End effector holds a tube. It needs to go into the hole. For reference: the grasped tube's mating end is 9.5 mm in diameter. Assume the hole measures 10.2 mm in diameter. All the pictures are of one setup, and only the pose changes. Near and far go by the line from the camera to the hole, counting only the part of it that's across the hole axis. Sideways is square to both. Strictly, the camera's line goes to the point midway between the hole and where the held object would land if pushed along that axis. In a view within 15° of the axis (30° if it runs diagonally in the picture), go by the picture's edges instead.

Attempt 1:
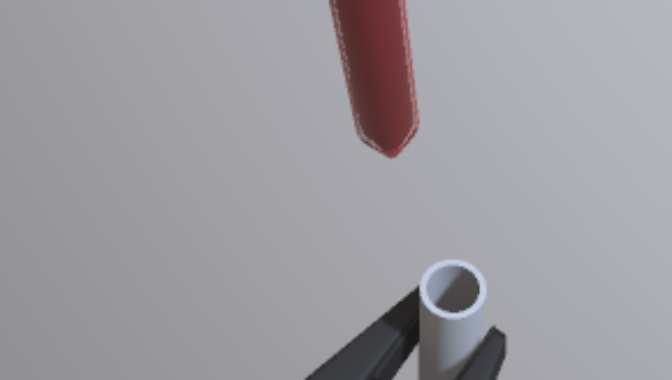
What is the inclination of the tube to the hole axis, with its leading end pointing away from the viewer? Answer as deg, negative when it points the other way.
4.1

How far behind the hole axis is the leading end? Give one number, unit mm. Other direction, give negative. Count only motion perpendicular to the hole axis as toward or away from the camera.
-1.4

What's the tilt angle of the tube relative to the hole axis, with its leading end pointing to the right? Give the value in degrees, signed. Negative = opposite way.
3.8

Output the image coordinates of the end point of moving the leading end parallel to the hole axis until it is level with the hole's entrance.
(395, 293)

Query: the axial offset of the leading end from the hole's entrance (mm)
48.3

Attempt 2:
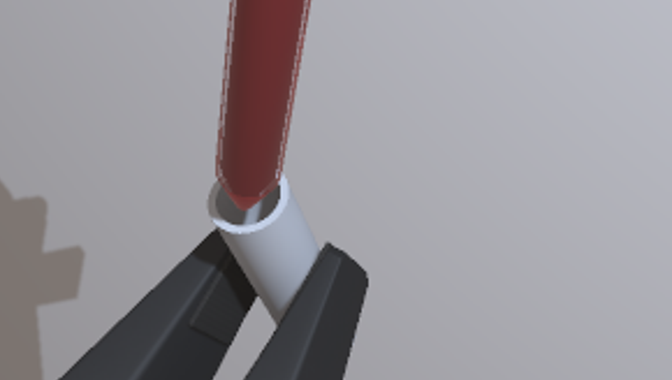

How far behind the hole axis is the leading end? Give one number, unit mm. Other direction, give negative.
-2.1

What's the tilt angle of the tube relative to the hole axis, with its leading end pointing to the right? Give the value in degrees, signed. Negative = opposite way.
-19.7

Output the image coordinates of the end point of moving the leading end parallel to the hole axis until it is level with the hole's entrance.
(247, 210)

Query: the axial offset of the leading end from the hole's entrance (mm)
1.8

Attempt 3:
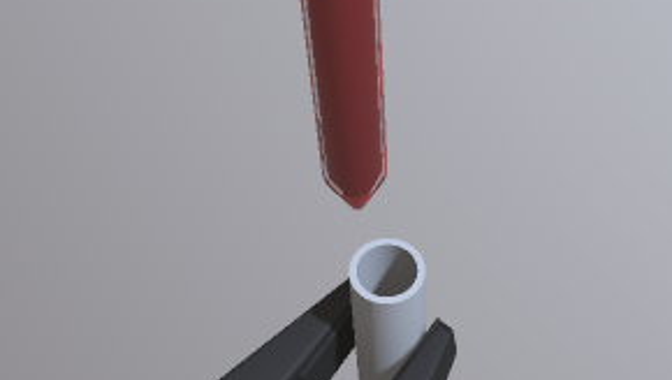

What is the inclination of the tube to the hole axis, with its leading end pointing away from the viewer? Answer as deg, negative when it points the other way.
0.1

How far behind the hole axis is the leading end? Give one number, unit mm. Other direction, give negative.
-0.7

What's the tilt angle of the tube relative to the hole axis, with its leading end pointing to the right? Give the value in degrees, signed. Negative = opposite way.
0.4

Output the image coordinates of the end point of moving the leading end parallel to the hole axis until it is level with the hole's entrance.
(362, 275)

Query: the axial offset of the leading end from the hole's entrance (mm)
20.8
